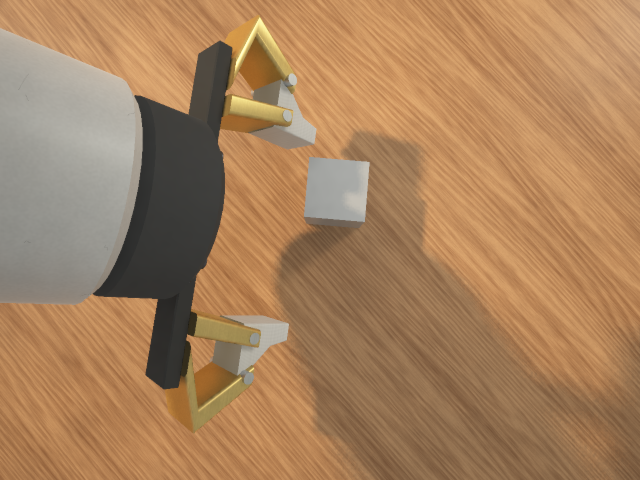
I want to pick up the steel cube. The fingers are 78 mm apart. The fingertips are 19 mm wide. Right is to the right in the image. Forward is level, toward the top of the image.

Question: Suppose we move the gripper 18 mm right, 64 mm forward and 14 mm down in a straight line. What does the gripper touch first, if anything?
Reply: The steel cube
